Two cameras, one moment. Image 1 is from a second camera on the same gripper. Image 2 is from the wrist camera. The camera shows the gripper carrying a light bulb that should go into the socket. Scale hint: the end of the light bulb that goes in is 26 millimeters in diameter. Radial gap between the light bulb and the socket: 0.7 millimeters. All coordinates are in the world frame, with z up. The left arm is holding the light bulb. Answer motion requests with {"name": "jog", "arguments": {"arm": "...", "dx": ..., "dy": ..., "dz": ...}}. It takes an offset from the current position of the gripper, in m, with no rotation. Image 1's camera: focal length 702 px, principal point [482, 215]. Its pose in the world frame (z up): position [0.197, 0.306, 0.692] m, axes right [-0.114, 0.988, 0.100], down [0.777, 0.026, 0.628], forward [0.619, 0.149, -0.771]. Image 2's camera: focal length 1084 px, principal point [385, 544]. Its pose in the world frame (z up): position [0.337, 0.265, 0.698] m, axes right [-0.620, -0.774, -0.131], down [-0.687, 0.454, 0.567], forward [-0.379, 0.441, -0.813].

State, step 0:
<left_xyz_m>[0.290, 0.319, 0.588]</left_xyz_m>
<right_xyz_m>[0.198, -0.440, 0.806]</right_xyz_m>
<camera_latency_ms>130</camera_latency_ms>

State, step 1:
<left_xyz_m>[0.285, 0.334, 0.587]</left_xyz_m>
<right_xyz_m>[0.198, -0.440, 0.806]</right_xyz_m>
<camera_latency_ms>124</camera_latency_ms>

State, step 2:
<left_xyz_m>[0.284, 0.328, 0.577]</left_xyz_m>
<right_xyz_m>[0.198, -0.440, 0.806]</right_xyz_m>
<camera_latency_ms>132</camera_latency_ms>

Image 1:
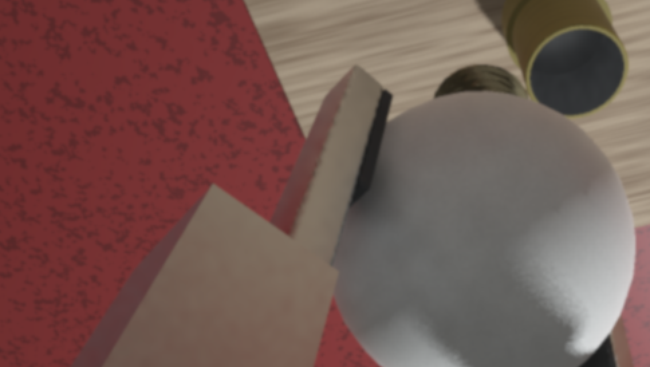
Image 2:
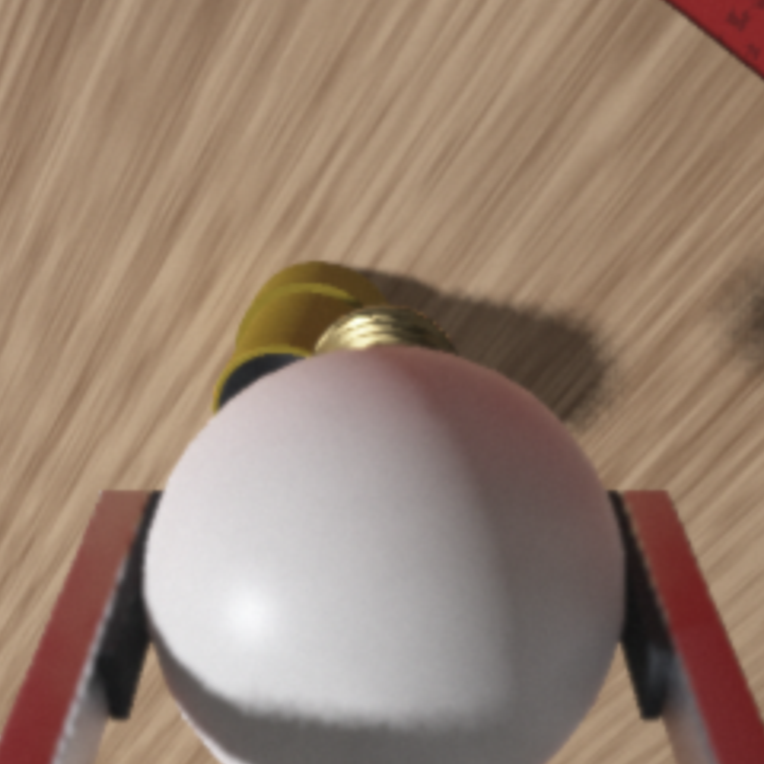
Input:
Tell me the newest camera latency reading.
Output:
132 ms
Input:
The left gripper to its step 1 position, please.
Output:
{"name": "jog", "arguments": {"arm": "left", "dx": 0.001, "dy": 0.006, "dz": 0.010}}
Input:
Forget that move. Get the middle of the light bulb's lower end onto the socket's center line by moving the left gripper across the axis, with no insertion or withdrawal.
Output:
{"name": "jog", "arguments": {"arm": "left", "dx": -0.002, "dy": 0.029, "dz": 0.000}}
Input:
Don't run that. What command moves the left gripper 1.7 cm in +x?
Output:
{"name": "jog", "arguments": {"arm": "left", "dx": 0.017, "dy": 0.000, "dz": 0.000}}
